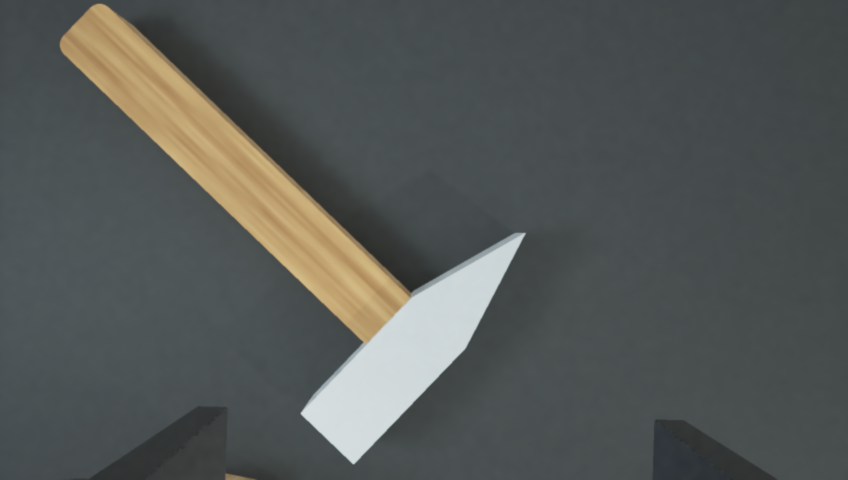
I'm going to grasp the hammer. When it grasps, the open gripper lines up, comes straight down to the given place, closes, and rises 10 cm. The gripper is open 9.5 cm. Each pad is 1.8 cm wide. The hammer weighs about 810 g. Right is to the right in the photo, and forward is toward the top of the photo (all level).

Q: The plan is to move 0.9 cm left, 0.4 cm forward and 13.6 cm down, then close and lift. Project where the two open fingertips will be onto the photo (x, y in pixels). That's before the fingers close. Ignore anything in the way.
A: [303, 334] and [518, 340]

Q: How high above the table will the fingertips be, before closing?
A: 2.3 cm

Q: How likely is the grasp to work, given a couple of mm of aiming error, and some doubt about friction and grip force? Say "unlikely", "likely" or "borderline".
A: borderline

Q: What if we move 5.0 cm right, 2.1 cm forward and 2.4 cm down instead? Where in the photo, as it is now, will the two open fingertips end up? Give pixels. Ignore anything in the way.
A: [448, 335] and [810, 346]
